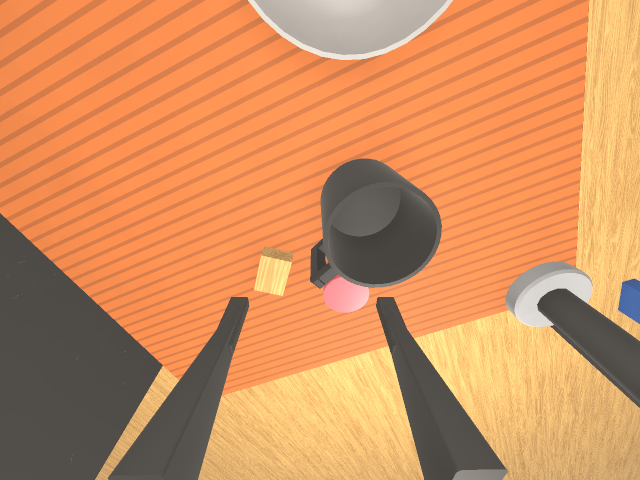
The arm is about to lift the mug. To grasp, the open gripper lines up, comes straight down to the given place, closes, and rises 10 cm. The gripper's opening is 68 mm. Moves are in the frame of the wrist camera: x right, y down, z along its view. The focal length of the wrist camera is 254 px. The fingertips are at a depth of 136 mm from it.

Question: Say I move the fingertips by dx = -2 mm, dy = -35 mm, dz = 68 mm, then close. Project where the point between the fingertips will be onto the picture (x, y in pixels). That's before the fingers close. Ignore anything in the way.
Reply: [312, 237]

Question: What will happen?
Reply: It's held firmly, and lifts cleanly.

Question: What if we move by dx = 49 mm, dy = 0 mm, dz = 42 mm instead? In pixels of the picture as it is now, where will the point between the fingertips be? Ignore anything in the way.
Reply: [384, 287]

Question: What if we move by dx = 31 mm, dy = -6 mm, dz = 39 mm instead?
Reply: [359, 279]

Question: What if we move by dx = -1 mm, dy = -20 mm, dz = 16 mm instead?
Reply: [311, 261]

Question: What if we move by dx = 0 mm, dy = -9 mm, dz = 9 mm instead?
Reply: [313, 282]
